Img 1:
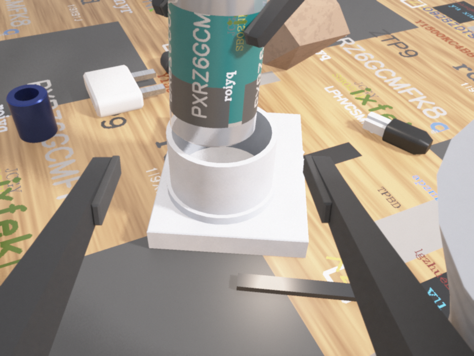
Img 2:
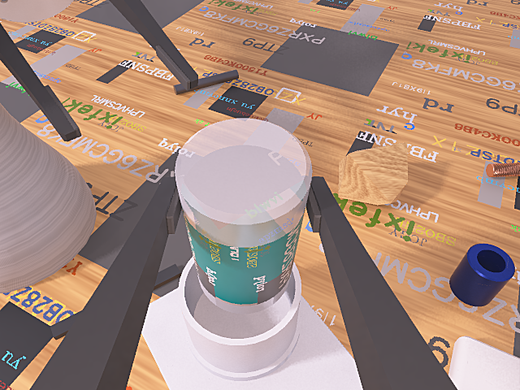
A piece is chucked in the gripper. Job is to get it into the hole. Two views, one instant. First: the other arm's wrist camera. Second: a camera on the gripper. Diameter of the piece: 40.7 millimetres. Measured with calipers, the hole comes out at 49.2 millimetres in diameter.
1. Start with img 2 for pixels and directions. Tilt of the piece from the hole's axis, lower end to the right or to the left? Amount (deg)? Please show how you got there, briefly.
Lower end at (244, 270)
50 mm back along its center line: (244, 207)
If it were straight, that would be at (239, 194)
The difference has a component of 3.5 px to the right
At about 2.88 px/mm, that's 3.5 / 2.88 = 1.2 mm
Its upper end leans asin(1.2 / 50) = 1° that way, so its lower end points to the left
Answer: 1° left
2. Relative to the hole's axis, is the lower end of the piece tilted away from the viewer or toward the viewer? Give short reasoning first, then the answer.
Lower end at (244, 270)
50 mm back along its center line: (244, 207)
If it were straight, that would be at (239, 194)
The difference has a component of 13.0 px toward the viewer
At about 2.15 px/mm, that's 13.0 / 2.15 = 6.0 mm
Its upper end leans asin(6.0 / 50) = 7° that way, so its lower end points away from the viewer
Answer: away
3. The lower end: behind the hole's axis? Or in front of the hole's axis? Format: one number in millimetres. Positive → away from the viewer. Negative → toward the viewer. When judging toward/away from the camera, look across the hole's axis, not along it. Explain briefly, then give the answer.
Img 2: lower end at (244, 270), hole at (240, 284)
Img 1: lower end at (212, 126), hole at (222, 129)
Let g be the gap along the axis, d the offset away from img 2's camera, and s the offset to the right in img 2
s ≈ 2.5 mm
In img 2 it looks 5.9 mm out along the axis: 0.5 g + 0.87 d - 0.01 s = 5.9
In img 1 it looks 1.7 mm out along the axis: 0.79 g - 0.51 d + 0.33 s = 1.7
Solving: g = 4.0 mm, d = 4.5 mm
Answer: 4.5
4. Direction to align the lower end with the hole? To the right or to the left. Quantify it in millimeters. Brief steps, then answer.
Lower end at (244, 270), hole at (240, 284)
Gap along the axis ≈ 4.0 mm
Pushed straight in, it lands at (244, 275)
Its miss has a component of 5.5 px to the right
Scale that way ≈ 2.24 px/mm
Offset = 5.5 / 2.24 = 2.5 mm
Answer: 2.5 mm left
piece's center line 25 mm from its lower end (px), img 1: (214, 78)
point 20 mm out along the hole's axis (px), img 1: (222, 95)
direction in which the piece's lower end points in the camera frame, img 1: [-0.07, 0.80, 0.60]
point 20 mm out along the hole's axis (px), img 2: (238, 259)
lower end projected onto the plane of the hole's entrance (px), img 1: (212, 133)
